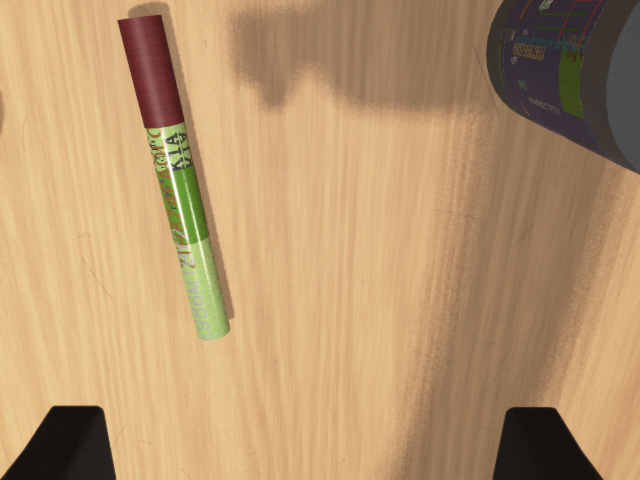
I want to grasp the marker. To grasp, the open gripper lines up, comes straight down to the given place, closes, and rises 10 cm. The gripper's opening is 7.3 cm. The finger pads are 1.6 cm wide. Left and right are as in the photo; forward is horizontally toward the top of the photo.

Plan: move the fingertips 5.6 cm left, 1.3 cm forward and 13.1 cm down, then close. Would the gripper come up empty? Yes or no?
Yes
